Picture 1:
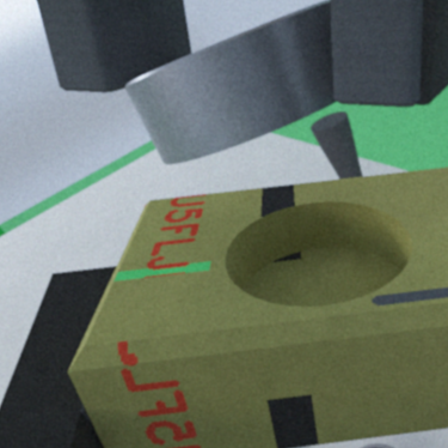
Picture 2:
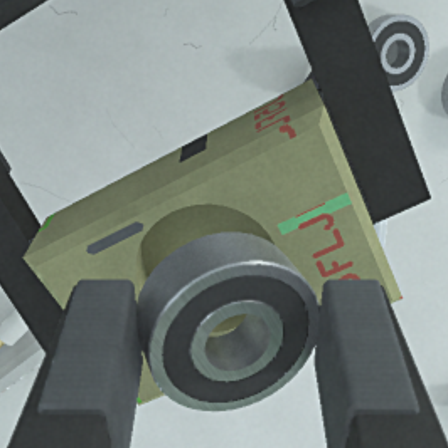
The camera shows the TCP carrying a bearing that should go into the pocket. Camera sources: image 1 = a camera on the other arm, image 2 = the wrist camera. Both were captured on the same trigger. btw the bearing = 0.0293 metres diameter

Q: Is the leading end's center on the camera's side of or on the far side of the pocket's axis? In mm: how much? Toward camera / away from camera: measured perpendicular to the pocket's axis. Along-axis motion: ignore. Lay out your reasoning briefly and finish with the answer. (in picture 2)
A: Picture 2: leading end at (218, 310), pocket at (208, 272)
Picture 1: leading end at (267, 116), pocket at (318, 246)
Let g be the gap along the axis, d the offset away from picture 2's camera, and s the offset to the right in picture 2
s ≈ 2.3 mm
In picture 2 it looks 6.3 mm out along the axis: 0.48 g + 0.88 d - 0.02 s = 6.3
In picture 1 it looks 17.7 mm out along the axis: 0.84 g + 0.47 d + 0.27 s = 17.7
Solving: g = 23.5 mm, d = -5.6 mm
So: Camera's side, 5.6 mm
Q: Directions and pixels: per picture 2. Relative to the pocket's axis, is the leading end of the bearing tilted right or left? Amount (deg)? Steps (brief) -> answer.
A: Leading end at (218, 310)
10 mm back along its center line: (238, 343)
If it were straight, that would be at (218, 343)
The difference has a component of 20.1 px right
At about 6.28 px/mm, that's 20.1 / 6.28 = 3.2 mm
Its tail end leans asin(3.2 / 10) = 19° that way, so its leading end points left
So: Left, 19°
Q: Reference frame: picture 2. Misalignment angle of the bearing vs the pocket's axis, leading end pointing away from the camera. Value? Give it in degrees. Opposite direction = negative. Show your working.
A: Leading end at (218, 310)
10 mm back along its center line: (238, 343)
If it were straight, that would be at (218, 343)
The difference has a component of 1.0 px away from the camera
At about 5.13 px/mm, that's 1.0 / 5.13 = 0.2 mm
Its tail end leans asin(0.2 / 10) = 1° that way, so its leading end points towards the camera
So: -1
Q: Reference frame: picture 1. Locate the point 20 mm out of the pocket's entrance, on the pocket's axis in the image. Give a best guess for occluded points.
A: (305, 127)
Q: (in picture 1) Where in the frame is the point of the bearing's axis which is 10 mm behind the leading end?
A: (235, 40)
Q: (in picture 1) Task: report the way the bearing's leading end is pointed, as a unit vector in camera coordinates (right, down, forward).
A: [0.36, 0.87, 0.35]
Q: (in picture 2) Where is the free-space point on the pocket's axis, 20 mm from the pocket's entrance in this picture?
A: (205, 325)
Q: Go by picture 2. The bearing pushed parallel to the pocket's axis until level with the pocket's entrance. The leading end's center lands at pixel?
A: (220, 249)
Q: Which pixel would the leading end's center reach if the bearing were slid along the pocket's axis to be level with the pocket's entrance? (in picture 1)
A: (289, 262)
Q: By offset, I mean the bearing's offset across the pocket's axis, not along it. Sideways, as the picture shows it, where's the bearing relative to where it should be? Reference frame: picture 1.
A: Too far left
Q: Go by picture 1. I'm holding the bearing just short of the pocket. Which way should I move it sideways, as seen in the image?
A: Right.
